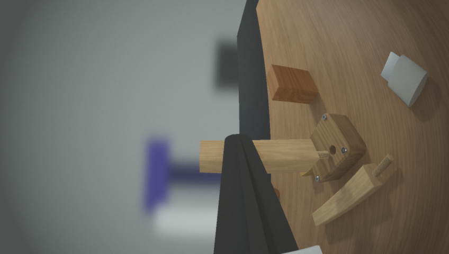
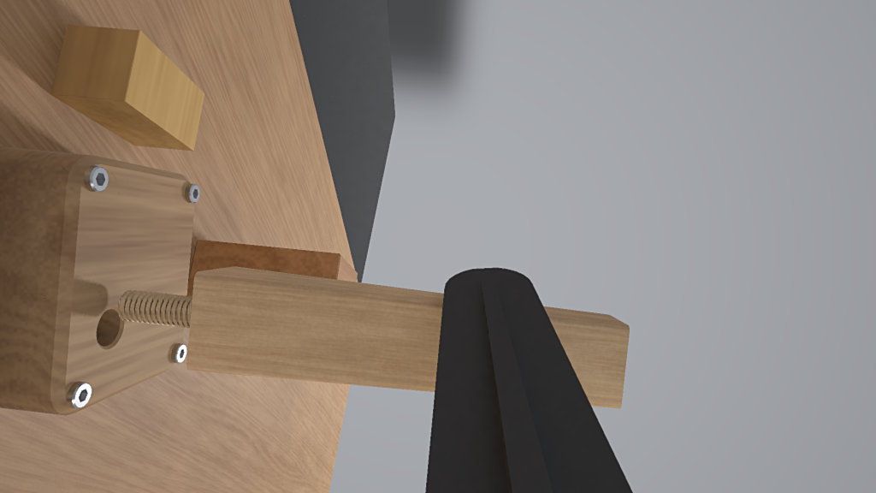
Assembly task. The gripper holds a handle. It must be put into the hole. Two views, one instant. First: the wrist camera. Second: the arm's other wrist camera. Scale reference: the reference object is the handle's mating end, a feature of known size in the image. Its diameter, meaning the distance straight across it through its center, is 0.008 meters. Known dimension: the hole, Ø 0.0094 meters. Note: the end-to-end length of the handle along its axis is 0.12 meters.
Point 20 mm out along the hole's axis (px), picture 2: (188, 336)
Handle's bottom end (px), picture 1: (326, 154)
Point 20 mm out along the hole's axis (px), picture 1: (317, 151)
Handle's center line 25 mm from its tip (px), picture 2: (224, 315)
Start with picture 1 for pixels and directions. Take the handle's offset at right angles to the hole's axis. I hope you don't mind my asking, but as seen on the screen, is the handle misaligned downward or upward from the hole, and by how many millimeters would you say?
Downward, 3.8 mm
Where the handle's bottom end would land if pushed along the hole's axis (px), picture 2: (112, 303)
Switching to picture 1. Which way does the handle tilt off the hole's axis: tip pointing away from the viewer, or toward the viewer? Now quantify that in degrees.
0 degrees
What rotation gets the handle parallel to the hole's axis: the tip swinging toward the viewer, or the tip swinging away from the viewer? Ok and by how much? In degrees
0 degrees
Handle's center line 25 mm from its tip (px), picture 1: (306, 155)
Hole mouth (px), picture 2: (110, 328)
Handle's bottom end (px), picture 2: (127, 305)
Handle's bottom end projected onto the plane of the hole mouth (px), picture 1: (329, 154)
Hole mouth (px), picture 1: (332, 150)
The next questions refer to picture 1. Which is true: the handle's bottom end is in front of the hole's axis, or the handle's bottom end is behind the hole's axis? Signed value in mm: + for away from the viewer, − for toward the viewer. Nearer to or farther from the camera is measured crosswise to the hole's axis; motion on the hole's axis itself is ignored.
4.9
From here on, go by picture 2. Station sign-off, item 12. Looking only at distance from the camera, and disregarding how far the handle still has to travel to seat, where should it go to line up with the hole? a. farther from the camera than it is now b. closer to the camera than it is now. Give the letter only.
a
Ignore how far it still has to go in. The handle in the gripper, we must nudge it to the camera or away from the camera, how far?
Away from the camera, 1.6 mm.
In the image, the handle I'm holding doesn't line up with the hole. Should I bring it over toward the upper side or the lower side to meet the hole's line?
lower
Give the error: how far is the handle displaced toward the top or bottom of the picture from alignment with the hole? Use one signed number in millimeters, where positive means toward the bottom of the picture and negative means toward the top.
-6.0 mm
